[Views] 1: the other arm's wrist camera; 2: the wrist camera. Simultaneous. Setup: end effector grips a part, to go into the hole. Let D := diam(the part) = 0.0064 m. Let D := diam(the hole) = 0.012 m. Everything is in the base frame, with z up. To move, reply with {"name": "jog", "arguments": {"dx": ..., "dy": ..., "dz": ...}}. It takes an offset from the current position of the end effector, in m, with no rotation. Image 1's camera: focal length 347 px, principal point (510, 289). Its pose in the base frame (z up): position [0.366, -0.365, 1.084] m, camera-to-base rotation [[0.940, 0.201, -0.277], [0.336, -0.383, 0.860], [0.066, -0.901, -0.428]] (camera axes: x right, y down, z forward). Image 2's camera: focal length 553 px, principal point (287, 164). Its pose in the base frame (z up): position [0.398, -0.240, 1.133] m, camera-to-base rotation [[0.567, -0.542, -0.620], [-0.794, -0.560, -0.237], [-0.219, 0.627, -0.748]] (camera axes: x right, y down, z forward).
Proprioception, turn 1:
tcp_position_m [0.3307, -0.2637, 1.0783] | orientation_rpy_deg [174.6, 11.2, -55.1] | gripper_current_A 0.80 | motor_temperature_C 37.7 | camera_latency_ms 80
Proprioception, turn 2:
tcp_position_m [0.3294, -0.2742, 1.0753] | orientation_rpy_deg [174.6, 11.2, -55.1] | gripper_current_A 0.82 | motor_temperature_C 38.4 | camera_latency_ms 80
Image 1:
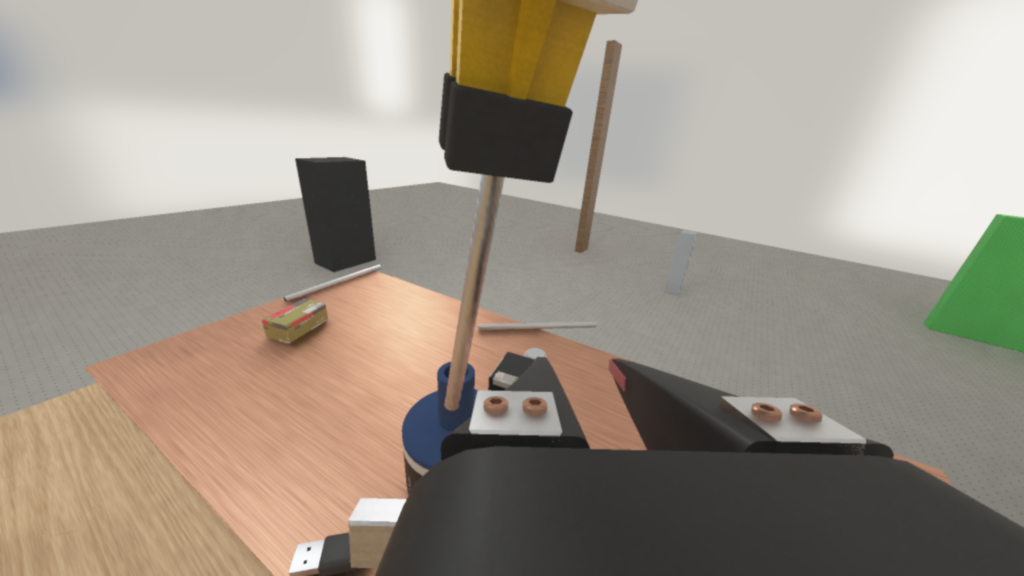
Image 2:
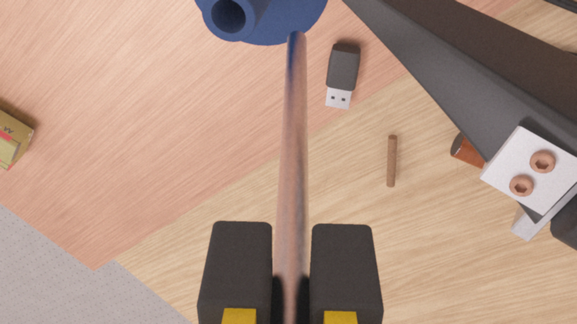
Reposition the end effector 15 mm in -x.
{"name": "jog", "arguments": {"dx": -0.0150, "dy": 0.0000, "dz": 0.0000}}
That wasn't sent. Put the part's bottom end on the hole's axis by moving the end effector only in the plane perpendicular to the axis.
{"name": "jog", "arguments": {"dx": -0.0094, "dy": 0.0220, "dz": 0.0000}}
